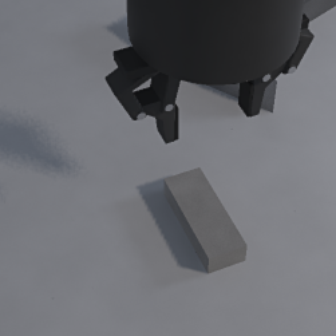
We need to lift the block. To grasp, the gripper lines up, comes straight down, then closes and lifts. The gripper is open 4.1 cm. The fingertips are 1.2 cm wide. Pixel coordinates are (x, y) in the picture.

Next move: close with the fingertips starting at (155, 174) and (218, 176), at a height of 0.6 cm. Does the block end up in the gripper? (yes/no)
no
